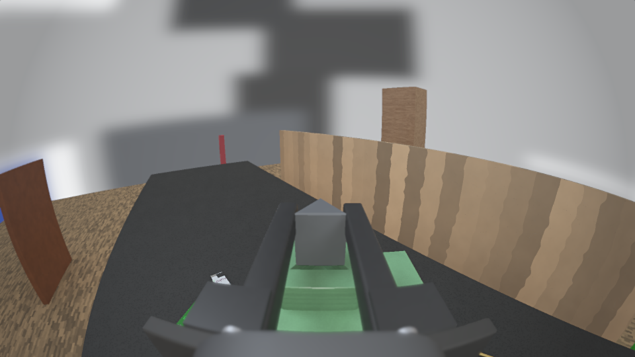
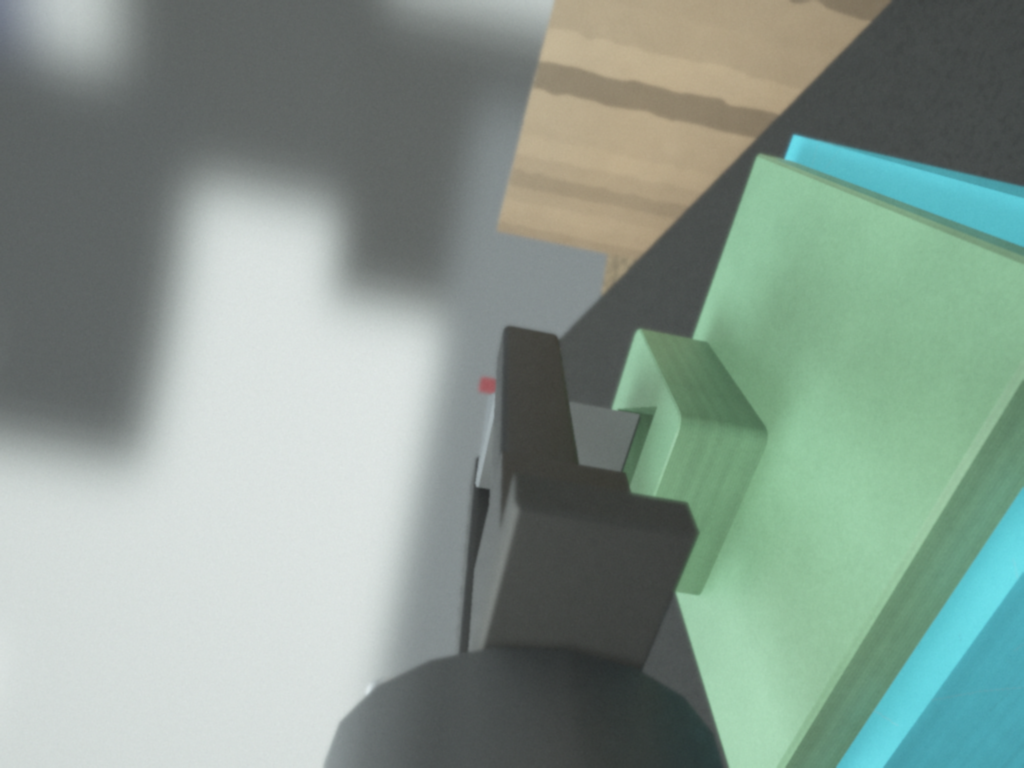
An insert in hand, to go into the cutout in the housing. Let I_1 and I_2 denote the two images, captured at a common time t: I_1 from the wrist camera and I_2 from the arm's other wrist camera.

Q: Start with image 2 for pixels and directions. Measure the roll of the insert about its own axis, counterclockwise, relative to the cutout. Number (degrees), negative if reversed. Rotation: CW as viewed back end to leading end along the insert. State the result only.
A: 0
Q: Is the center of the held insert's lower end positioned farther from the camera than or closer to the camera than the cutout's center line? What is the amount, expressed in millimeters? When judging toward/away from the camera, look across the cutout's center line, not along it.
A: closer, 2 mm
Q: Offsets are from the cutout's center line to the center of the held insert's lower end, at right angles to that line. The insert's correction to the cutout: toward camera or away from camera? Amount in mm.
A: Away from camera, 2 mm.
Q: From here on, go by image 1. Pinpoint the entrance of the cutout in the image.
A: (319, 260)
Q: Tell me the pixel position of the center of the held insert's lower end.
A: (320, 258)
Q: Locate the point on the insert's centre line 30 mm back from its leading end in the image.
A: (320, 217)
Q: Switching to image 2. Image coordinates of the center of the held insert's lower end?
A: (621, 447)
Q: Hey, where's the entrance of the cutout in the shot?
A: (629, 446)
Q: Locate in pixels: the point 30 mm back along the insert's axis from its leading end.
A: (509, 427)
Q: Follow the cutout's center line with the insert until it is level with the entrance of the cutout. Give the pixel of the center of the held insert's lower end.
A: (630, 449)
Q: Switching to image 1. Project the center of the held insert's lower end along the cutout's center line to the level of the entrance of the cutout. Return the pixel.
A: (320, 261)
